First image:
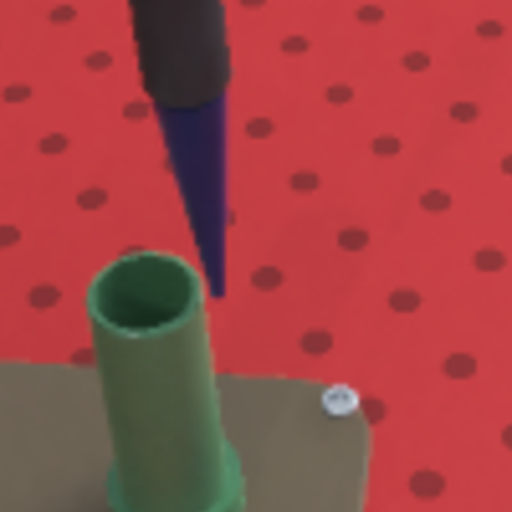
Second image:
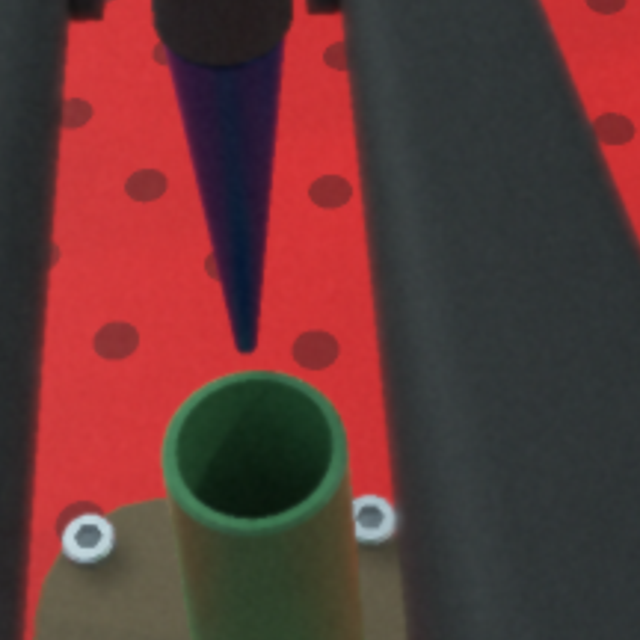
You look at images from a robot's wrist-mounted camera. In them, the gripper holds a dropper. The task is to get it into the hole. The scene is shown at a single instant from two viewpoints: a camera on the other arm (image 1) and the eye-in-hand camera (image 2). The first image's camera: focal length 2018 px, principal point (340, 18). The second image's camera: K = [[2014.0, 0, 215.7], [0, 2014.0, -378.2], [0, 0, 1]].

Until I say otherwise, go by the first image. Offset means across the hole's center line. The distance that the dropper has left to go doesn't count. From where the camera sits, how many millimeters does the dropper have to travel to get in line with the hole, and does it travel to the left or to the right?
9.6 mm, to the left
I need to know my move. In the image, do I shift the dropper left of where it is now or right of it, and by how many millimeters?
Left of it, 9.6 mm
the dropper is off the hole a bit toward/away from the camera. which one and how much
toward, 2.4 mm
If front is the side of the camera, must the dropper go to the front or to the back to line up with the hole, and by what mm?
To the back, 2.4 mm.
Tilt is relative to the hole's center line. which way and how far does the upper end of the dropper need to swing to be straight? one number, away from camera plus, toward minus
+2°
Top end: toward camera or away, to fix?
away
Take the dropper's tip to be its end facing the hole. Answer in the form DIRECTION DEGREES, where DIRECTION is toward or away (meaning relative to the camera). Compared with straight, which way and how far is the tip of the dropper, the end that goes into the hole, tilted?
away 2
